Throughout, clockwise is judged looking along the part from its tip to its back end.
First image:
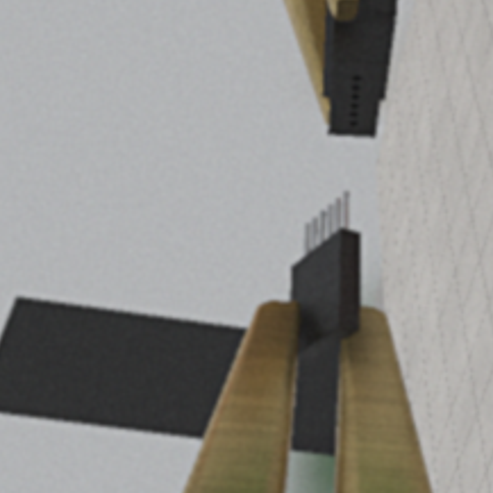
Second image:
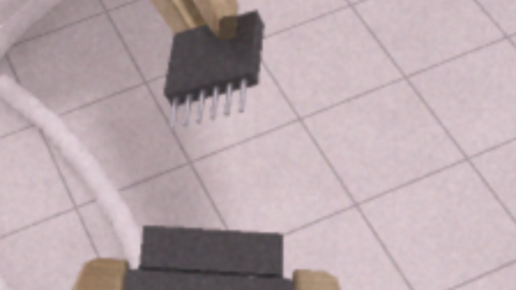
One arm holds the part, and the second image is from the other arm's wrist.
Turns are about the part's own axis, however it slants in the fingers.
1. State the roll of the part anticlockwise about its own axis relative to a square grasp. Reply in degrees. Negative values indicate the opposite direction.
27
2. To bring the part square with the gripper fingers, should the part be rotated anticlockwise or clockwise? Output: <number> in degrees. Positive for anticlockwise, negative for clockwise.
-27
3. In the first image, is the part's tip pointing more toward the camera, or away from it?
Away
